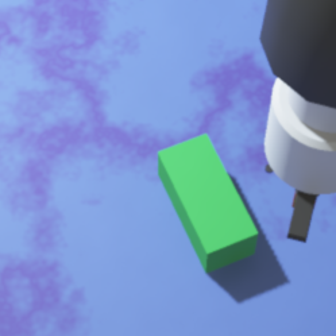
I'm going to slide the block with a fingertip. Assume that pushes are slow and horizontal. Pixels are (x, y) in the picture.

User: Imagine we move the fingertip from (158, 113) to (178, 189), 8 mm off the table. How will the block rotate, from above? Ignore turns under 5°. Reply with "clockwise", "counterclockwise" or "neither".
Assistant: counterclockwise
